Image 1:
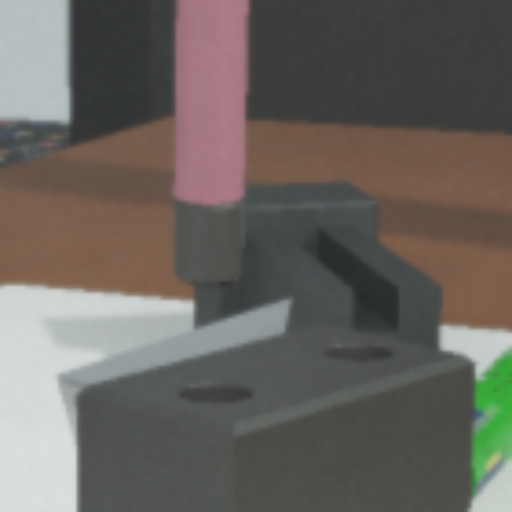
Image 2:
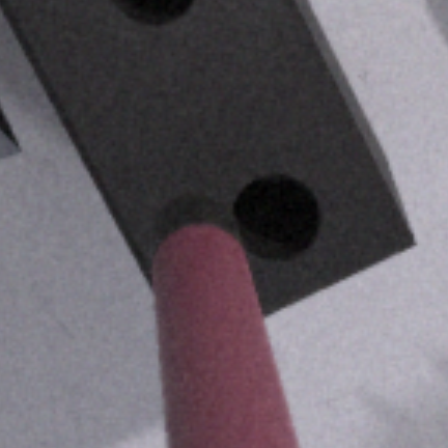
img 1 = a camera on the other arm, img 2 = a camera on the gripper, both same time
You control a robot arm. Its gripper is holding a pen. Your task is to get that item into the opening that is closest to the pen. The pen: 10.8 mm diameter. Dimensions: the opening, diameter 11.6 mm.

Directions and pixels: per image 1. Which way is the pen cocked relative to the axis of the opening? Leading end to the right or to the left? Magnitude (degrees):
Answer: 1° left
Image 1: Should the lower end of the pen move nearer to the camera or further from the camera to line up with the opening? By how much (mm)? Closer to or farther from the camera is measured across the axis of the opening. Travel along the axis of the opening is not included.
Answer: 10.2 mm nearer
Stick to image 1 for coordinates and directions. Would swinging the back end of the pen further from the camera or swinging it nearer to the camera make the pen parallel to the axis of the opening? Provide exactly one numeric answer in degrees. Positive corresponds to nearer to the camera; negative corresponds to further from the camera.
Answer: -6
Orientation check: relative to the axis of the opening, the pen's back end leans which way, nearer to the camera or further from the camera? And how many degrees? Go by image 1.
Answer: 6° nearer
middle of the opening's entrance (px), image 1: [215, 392]
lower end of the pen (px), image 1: [207, 278]
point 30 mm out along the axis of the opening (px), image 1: [216, 202]
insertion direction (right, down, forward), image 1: [0.02, 0.96, 0.27]
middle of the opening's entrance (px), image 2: [274, 218]
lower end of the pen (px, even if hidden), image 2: [193, 235]
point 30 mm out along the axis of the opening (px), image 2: [277, 289]
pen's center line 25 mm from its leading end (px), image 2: [206, 304]
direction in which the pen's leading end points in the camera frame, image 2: [-0.11, -0.21, 0.97]
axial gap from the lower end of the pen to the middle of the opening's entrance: 16.0 mm
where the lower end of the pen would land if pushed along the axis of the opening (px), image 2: [198, 201]
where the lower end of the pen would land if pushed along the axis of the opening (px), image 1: [207, 375]
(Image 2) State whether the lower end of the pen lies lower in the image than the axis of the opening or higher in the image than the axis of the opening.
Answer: higher
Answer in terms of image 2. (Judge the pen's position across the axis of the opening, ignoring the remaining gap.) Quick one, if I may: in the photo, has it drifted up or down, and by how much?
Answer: Up, 2.4 mm
